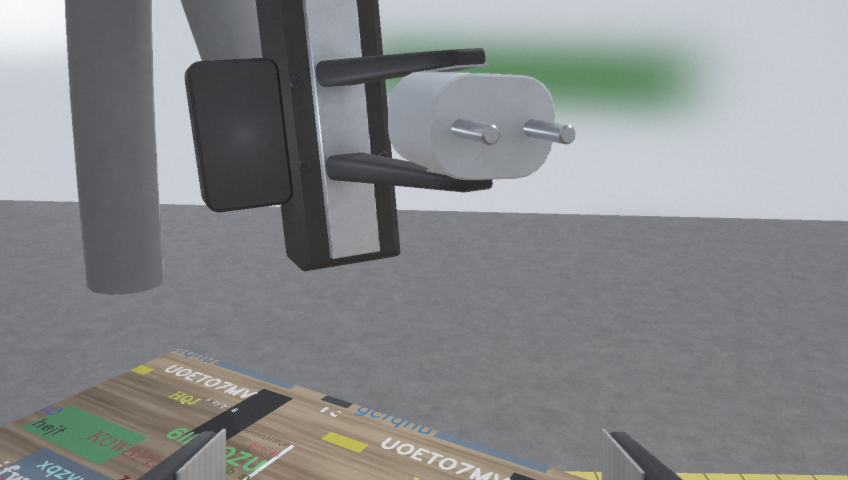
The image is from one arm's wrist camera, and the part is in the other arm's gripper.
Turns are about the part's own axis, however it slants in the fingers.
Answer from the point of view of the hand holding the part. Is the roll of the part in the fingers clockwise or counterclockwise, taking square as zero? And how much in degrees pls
5° counterclockwise
